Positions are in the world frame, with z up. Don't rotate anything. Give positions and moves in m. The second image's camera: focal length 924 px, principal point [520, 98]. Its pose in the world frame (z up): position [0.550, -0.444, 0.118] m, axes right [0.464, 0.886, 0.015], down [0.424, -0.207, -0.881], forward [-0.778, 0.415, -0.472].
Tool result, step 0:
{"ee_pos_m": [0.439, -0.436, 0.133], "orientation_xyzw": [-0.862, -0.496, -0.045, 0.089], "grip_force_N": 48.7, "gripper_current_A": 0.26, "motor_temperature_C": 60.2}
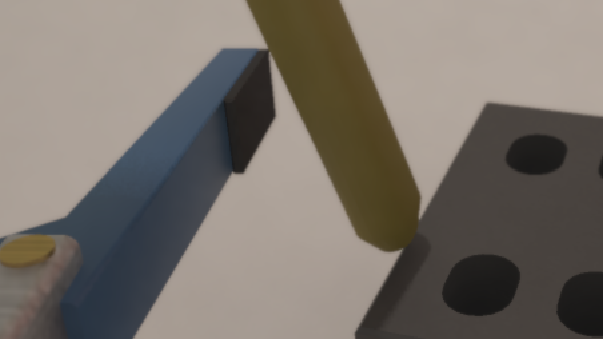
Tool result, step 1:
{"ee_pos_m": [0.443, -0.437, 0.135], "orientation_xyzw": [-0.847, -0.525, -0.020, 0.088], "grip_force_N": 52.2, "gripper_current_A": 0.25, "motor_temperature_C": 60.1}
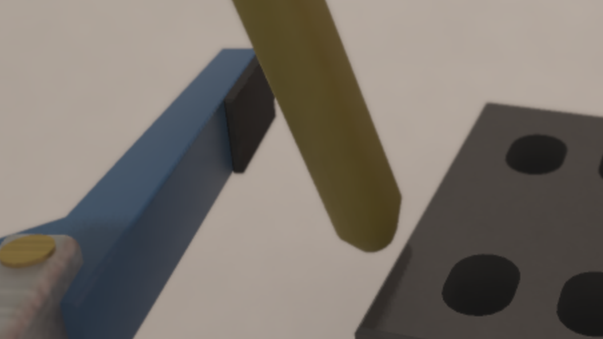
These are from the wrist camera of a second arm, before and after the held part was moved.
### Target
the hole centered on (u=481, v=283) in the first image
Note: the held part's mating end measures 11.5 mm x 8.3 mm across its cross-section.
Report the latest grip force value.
52.2 N
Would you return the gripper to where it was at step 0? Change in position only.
[-0.004, 0.001, -0.002]
